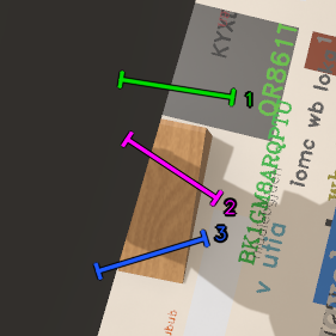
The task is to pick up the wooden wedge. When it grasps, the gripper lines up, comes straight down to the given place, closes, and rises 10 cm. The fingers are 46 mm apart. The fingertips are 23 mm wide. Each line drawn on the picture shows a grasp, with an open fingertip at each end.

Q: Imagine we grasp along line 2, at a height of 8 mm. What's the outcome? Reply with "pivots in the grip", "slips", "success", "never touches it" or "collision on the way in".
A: success
